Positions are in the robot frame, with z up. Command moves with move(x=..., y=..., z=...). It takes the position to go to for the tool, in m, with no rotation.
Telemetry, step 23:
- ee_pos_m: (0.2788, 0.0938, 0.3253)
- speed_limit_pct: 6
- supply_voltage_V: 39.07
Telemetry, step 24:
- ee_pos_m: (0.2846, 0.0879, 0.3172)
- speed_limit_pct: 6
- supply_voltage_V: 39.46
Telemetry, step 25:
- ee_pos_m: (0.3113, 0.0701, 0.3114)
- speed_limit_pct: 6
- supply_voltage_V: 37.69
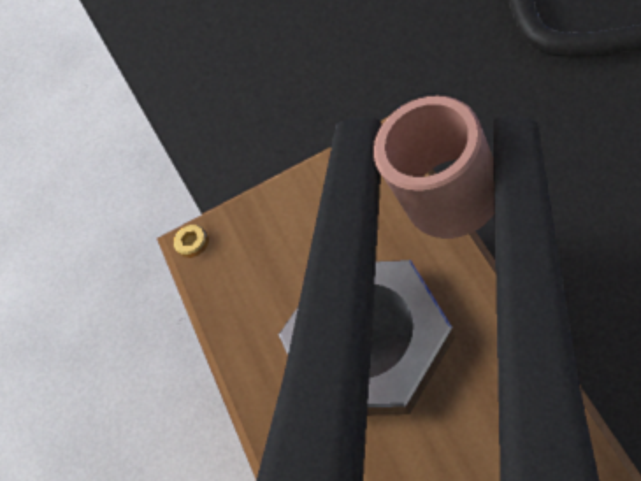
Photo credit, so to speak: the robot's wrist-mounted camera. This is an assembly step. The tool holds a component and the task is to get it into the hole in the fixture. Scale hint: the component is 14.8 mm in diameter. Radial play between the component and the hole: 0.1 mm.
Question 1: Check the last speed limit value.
6%
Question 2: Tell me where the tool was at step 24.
(0.2846, 0.0879, 0.3172)
